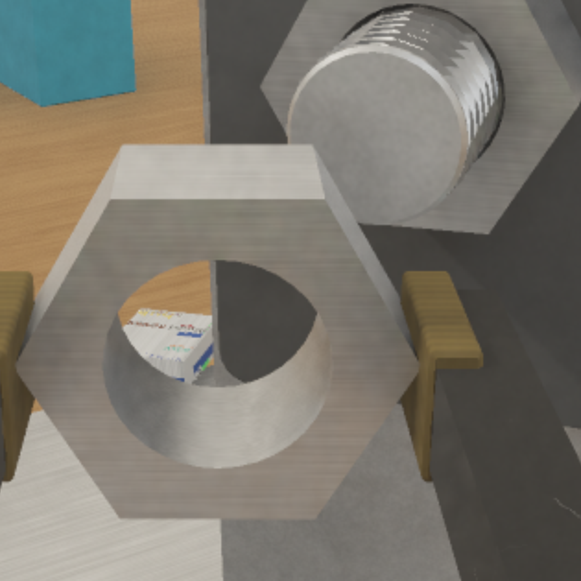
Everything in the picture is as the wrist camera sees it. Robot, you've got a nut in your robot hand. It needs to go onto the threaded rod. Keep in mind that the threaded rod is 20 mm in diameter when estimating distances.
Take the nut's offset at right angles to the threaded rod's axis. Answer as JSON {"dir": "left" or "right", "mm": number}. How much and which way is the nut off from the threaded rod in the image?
{"dir": "left", "mm": 12}
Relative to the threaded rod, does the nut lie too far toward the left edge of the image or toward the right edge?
It lies too far toward the left edge.
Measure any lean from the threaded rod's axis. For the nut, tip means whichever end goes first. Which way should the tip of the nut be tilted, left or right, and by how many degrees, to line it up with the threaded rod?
Right, 20 degrees
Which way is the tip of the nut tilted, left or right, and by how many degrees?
Left, 20 degrees
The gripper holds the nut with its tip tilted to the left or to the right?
The tip is tilted to the left.
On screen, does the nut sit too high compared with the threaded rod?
No
